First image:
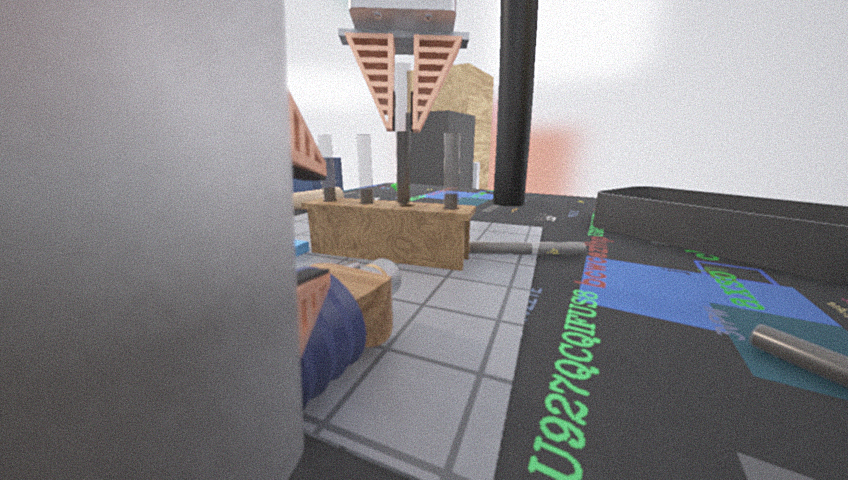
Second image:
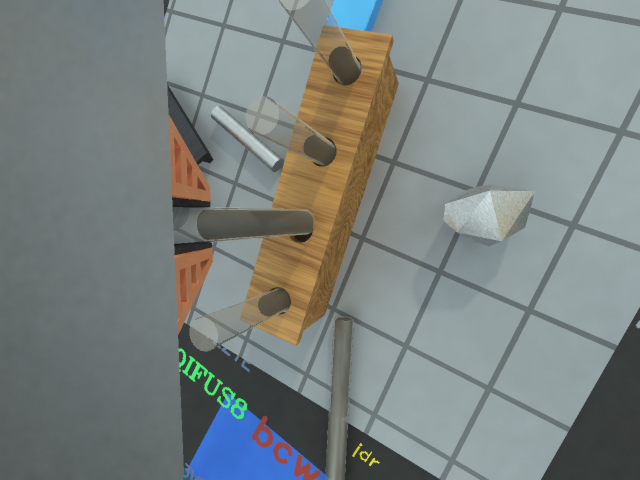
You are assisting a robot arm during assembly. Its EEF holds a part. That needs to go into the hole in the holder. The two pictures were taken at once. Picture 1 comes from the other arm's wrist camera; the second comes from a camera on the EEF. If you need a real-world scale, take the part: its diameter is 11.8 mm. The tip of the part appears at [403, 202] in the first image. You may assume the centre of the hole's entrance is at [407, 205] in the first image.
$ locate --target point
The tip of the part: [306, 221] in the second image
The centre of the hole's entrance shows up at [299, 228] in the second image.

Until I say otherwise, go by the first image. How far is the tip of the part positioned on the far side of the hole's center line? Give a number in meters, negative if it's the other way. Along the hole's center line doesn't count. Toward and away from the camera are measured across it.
0.0042
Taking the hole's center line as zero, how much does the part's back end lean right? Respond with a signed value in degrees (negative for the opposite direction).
1
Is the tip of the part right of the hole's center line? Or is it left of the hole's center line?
Left
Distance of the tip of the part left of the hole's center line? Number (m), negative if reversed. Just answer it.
0.0030
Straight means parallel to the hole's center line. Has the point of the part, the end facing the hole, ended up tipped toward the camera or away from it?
Away from it
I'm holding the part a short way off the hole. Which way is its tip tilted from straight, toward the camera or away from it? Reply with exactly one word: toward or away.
away
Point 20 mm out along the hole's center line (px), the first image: [406, 181]
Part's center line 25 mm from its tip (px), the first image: [403, 174]
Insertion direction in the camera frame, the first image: [0.00, 0.96, 0.29]
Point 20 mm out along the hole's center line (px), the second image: [281, 229]
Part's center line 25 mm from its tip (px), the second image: [271, 222]
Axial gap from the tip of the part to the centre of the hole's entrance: 0.0015 m
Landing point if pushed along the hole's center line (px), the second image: [307, 221]
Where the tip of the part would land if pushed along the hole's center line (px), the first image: [403, 204]
